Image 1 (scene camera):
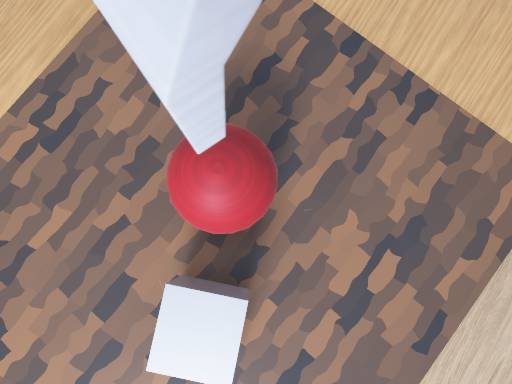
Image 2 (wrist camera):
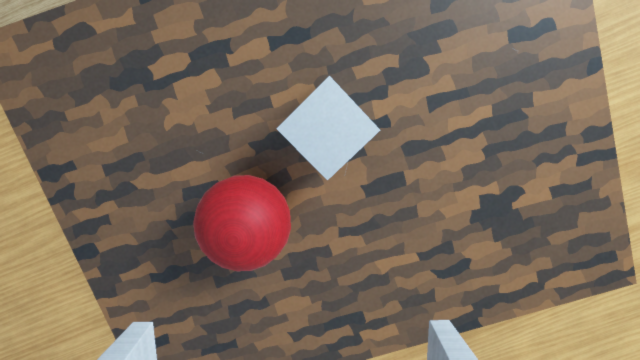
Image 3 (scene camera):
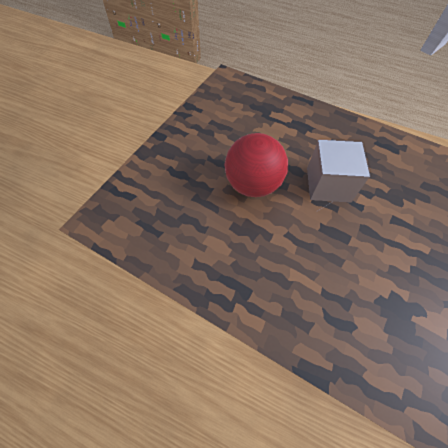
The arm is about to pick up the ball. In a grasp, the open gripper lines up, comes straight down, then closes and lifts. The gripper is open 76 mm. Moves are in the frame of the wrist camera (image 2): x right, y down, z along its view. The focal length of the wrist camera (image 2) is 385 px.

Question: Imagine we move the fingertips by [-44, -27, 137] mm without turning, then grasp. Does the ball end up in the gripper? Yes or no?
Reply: Yes

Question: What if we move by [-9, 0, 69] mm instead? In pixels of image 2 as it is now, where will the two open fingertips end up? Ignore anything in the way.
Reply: [201, 280] and [366, 279]
